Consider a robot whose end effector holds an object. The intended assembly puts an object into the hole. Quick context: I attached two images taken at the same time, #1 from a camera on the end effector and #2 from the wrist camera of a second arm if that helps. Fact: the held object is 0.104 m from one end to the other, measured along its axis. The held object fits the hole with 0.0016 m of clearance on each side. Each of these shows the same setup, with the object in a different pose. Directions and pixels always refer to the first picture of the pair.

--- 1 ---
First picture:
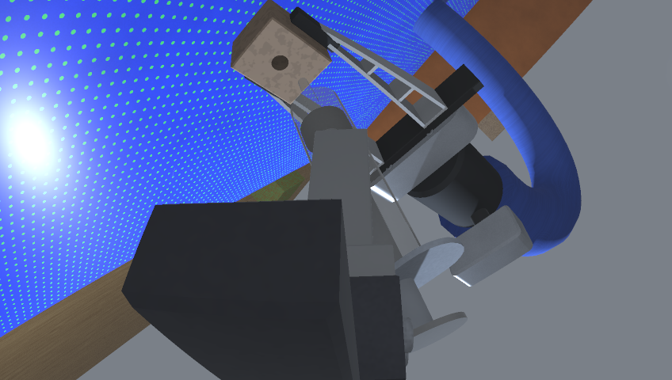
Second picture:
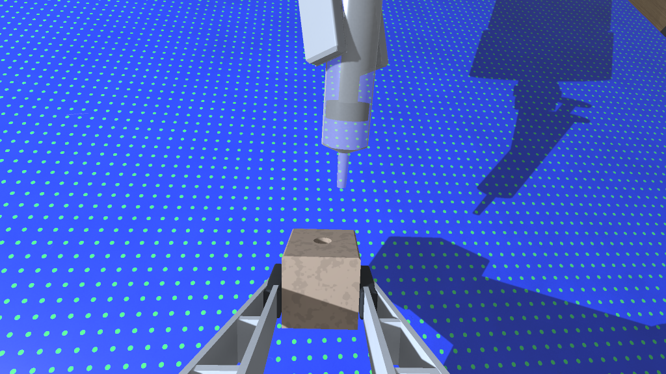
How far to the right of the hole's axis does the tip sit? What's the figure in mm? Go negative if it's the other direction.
+7.6

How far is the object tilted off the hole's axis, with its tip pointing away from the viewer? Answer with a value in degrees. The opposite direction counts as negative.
-5

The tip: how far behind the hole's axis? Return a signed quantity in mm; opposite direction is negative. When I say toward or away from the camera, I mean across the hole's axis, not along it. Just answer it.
-2.2

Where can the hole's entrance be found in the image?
(280, 62)

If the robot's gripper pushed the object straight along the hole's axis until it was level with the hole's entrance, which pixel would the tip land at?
(295, 55)

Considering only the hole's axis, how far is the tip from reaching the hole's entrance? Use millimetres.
24.5 mm

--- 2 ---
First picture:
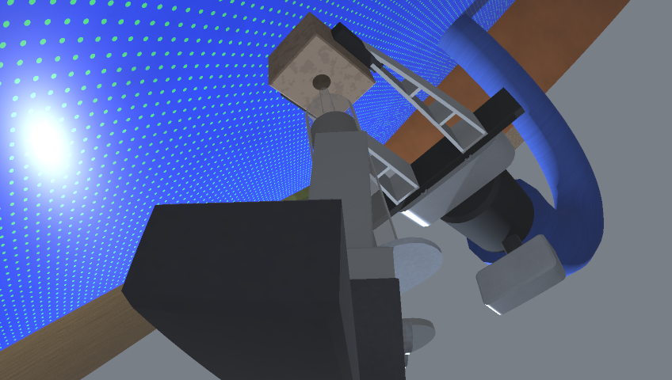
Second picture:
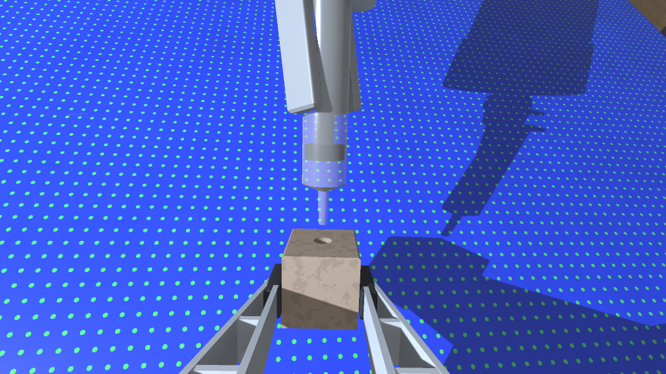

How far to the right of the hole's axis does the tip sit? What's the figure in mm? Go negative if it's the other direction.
0.0

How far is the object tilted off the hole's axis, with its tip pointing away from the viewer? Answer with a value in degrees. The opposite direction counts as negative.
0

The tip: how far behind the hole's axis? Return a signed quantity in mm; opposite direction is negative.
0.0

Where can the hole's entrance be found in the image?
(321, 82)

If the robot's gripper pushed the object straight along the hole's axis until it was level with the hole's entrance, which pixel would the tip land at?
(321, 82)

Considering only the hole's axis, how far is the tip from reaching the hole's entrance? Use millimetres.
7.6 mm

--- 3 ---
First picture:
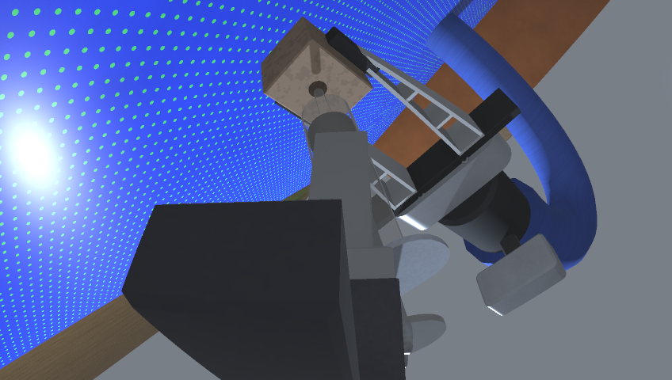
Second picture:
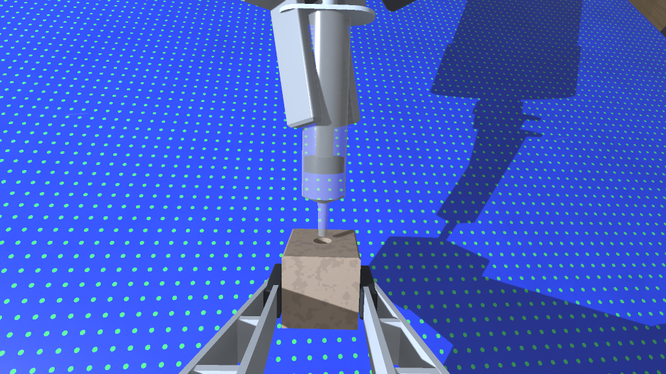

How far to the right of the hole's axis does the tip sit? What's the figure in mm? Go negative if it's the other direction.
-0.1

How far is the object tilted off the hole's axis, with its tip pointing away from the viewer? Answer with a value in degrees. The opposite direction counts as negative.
0

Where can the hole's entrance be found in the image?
(317, 89)

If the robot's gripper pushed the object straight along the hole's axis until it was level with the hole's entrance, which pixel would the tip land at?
(317, 89)

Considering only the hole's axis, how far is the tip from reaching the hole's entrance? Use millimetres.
2.4 mm
